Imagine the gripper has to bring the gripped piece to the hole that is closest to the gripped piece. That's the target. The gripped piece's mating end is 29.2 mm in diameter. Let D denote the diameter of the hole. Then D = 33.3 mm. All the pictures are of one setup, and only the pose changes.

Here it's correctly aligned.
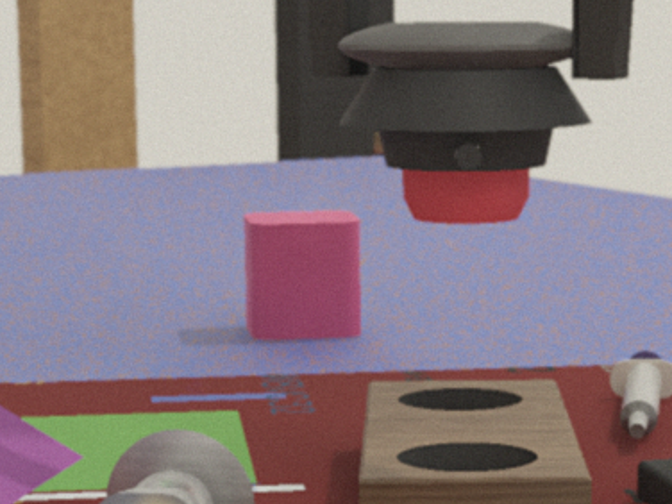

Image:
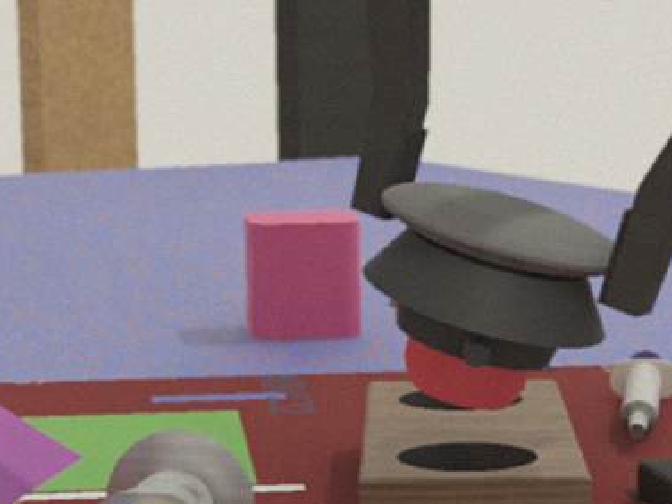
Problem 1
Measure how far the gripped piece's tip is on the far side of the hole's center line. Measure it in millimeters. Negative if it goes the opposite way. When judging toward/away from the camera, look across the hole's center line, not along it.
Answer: -4
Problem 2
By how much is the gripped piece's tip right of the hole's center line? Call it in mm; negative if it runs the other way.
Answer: -2
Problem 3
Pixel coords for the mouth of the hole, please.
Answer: (467, 456)
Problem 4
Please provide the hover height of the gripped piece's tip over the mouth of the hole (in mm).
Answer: 17 mm

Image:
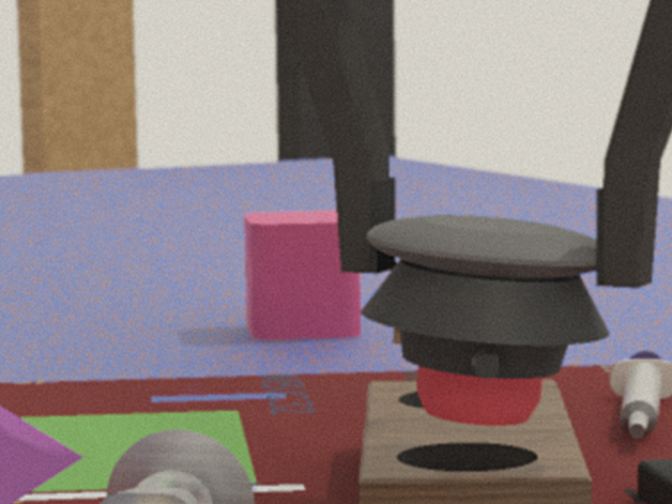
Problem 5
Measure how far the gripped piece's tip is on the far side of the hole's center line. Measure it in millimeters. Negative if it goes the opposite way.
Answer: -2
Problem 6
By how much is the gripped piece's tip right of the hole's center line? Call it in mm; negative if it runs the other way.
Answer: 2
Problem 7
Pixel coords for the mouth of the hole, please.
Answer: (467, 456)
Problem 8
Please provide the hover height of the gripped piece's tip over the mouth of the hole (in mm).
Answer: 10 mm

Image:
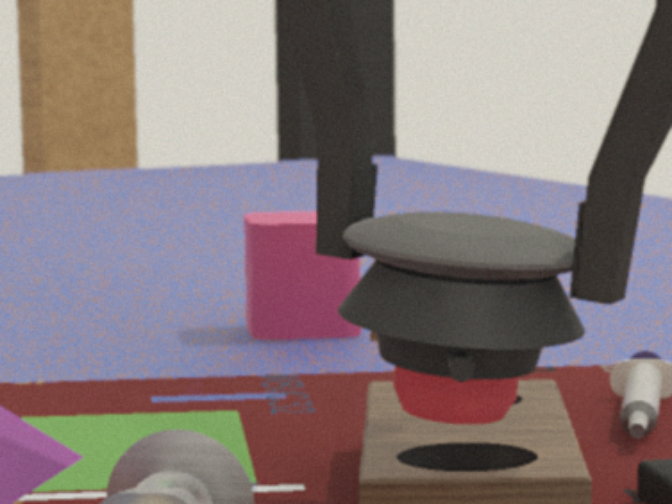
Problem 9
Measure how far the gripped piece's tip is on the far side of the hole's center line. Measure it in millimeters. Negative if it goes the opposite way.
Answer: 2
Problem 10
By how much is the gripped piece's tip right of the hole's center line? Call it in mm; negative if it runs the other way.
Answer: -3
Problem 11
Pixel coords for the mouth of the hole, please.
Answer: (467, 456)
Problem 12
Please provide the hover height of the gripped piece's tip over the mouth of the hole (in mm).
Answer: 11 mm

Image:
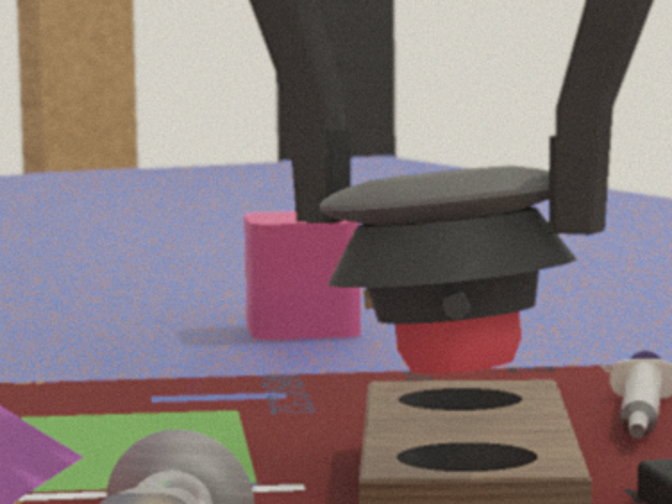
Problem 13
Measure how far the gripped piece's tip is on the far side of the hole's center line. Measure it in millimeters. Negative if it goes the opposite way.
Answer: -2
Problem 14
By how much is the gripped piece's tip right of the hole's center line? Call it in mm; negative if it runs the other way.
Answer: -1
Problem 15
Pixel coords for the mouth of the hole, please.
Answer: (467, 456)
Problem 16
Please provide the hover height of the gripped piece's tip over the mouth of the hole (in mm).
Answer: 22 mm

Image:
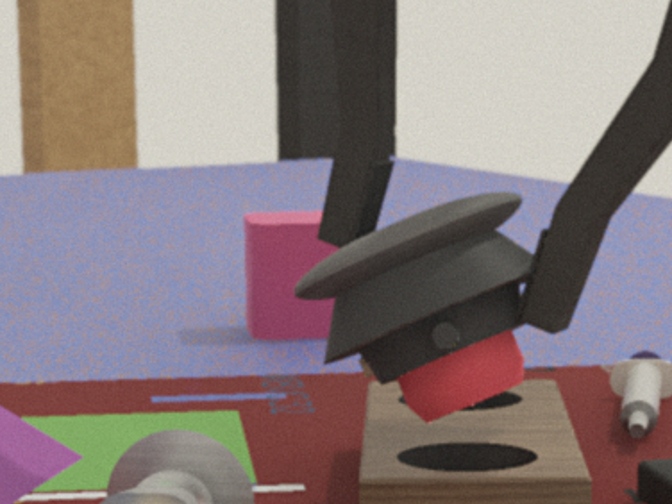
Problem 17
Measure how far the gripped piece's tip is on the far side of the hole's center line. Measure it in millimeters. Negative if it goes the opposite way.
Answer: -3
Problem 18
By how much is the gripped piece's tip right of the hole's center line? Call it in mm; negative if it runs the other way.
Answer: 2
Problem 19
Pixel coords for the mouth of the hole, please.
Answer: (467, 456)
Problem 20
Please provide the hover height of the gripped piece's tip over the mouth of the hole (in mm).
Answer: 13 mm

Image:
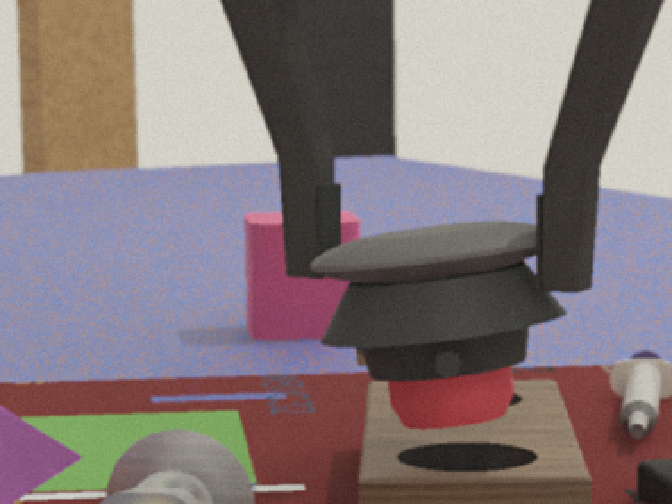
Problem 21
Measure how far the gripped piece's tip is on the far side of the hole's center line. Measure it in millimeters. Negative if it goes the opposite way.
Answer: 1
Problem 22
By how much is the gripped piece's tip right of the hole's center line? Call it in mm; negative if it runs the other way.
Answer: -3
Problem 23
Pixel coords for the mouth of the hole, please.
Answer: (467, 456)
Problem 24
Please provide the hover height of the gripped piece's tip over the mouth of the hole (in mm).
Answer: 9 mm

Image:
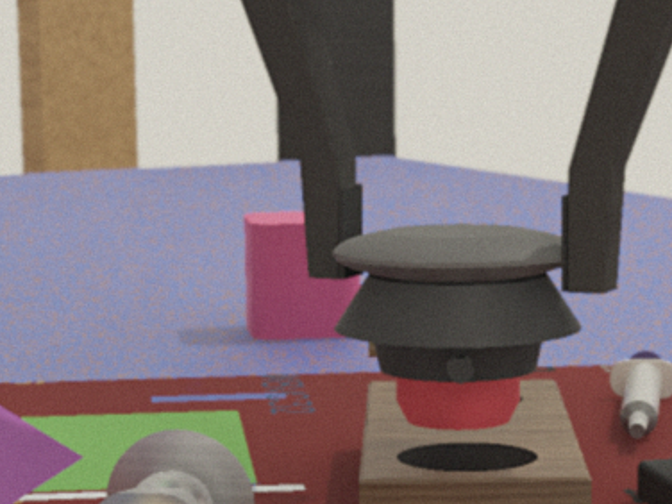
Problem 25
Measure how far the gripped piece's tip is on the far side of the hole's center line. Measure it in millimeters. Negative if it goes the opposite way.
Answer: 2
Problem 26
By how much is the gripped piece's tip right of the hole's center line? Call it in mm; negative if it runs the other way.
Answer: -2
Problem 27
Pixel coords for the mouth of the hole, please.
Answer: (467, 456)
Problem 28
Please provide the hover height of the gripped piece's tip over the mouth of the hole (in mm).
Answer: 8 mm
